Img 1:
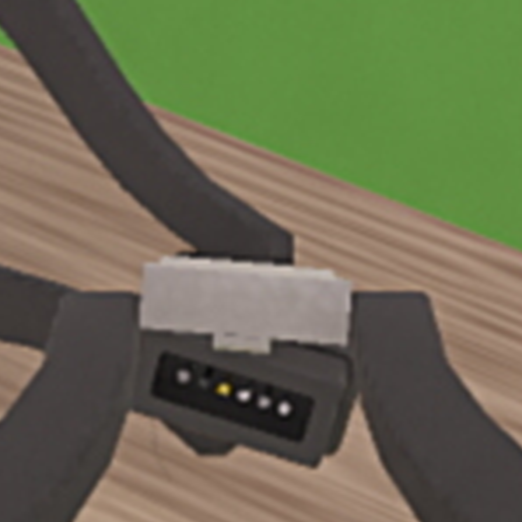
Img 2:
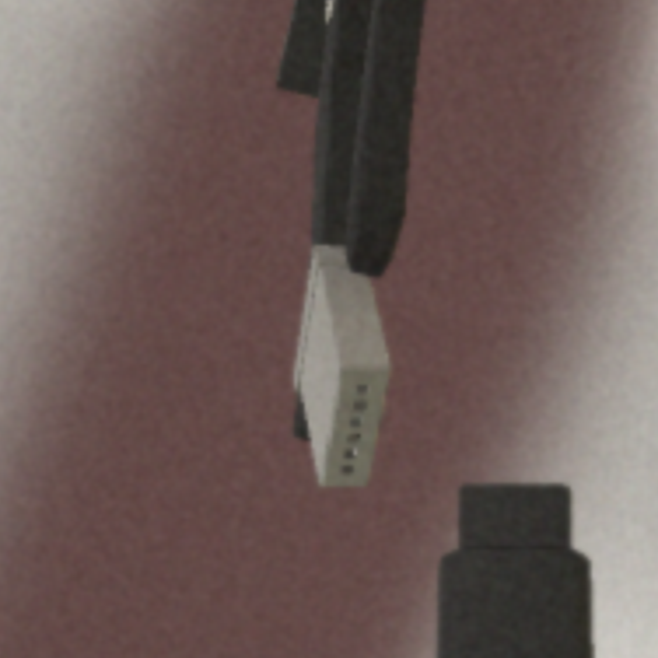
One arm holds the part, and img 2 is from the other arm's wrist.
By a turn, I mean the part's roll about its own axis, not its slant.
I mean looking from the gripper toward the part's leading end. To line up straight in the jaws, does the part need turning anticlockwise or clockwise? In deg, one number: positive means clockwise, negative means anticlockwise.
-5

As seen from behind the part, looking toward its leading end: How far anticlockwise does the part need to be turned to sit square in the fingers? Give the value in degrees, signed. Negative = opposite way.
5

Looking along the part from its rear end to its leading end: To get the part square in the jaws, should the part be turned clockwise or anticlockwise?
Anticlockwise

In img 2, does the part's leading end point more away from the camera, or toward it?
Toward

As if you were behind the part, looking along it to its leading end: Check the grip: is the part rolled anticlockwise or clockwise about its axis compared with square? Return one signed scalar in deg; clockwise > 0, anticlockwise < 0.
5

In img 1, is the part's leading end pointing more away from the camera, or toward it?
Away
